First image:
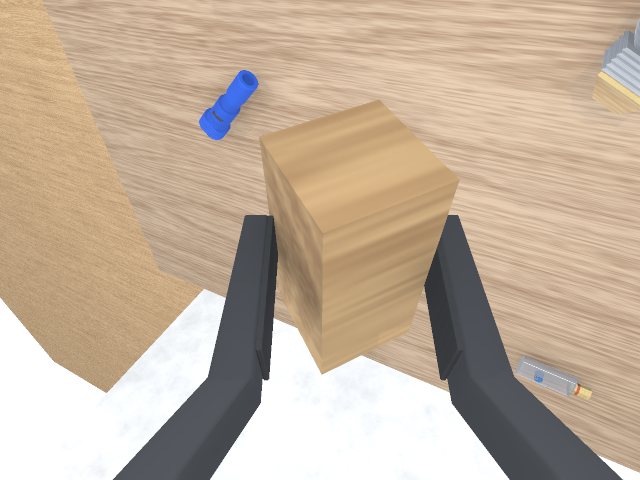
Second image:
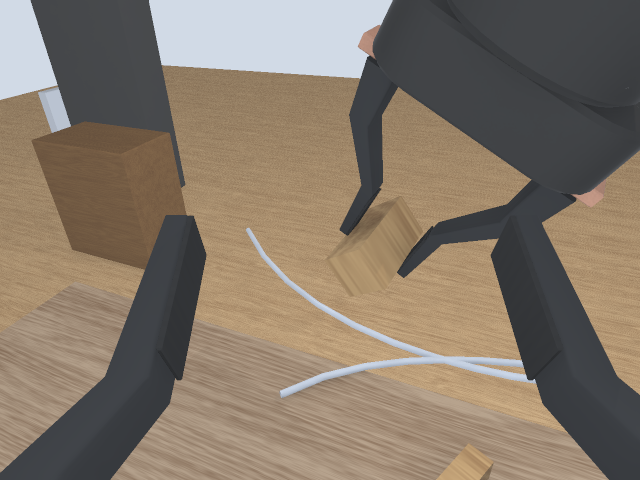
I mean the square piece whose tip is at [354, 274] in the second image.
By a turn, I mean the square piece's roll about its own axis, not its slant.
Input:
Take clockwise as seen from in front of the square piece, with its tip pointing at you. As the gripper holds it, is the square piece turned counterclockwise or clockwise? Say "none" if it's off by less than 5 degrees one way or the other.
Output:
clockwise

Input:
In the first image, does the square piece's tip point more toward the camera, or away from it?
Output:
away
